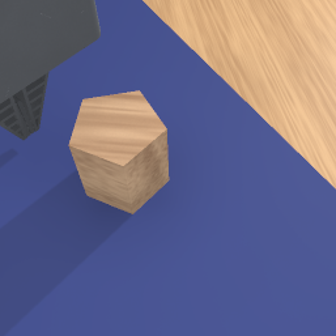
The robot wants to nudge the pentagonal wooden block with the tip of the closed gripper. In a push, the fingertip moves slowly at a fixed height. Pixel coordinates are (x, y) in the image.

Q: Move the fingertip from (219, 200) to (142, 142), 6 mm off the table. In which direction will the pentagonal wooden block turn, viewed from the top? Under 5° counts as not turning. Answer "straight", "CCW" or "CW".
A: CCW
